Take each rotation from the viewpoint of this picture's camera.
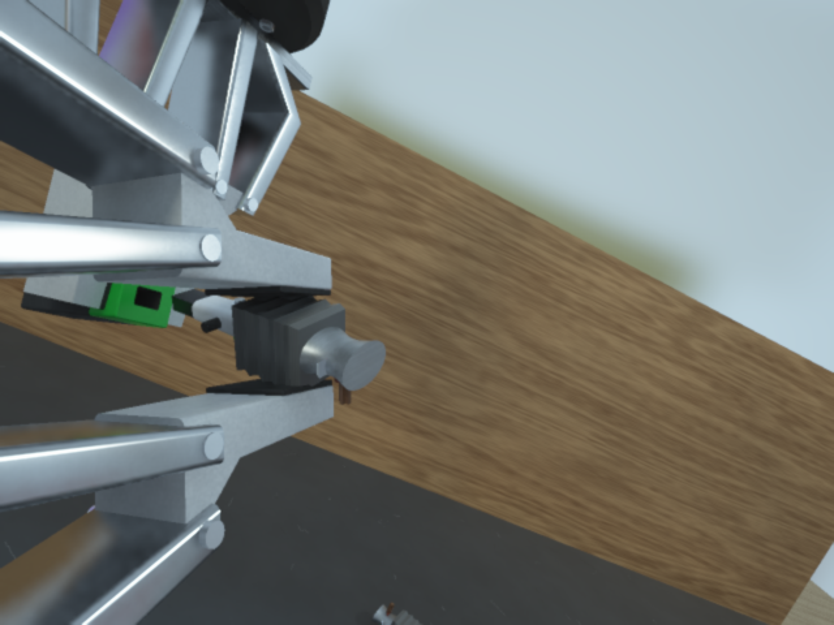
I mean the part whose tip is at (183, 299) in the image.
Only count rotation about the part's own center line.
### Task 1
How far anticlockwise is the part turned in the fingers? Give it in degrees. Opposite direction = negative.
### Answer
18
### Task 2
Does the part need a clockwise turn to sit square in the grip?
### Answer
yes
